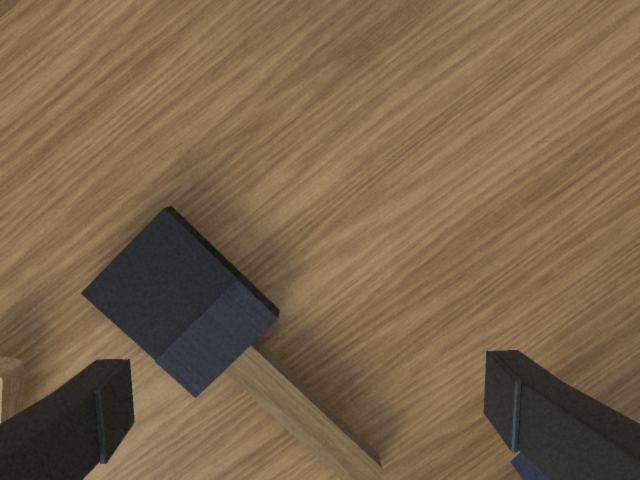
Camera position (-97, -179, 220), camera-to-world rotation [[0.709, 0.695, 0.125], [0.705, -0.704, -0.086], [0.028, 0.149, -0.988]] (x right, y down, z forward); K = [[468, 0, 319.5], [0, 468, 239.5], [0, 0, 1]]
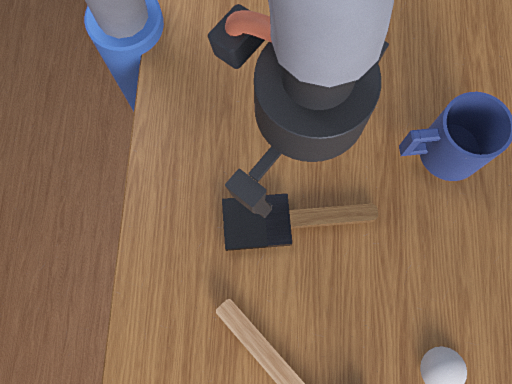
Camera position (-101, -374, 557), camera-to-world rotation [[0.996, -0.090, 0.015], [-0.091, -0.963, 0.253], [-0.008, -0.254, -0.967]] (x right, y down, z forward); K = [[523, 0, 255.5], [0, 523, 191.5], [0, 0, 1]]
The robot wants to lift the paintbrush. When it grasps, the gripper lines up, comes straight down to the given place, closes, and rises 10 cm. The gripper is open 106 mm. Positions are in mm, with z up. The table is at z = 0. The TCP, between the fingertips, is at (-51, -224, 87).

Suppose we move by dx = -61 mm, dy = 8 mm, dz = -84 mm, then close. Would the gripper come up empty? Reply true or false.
true

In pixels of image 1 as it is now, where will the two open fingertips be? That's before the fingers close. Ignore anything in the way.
(111, 207) and (342, 203)

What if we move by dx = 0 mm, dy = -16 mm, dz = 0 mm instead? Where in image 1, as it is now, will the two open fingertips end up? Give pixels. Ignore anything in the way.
(96, 427) and (445, 418)

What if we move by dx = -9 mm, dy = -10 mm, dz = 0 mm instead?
(89, 392) and (441, 384)

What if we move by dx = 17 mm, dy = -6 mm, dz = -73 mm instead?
(211, 348) and (440, 343)

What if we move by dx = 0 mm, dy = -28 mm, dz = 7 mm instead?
(59, 467) and (422, 457)

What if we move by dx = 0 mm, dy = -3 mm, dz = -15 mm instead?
(143, 375) and (461, 368)

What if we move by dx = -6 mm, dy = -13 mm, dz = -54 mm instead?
(149, 340) and (404, 335)
